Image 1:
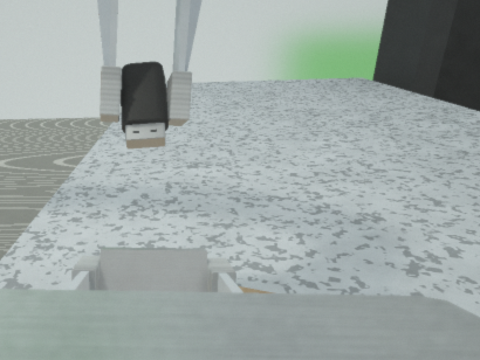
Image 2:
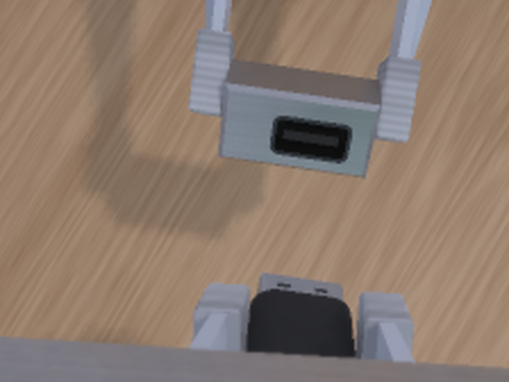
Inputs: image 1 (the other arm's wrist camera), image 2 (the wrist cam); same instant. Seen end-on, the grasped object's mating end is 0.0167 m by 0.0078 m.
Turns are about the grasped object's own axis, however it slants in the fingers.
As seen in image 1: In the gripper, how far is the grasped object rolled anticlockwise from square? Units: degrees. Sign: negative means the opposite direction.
9

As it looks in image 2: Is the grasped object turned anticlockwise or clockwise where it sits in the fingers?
clockwise

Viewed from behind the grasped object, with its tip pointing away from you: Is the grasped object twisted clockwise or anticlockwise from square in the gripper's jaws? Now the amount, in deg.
9 degrees clockwise
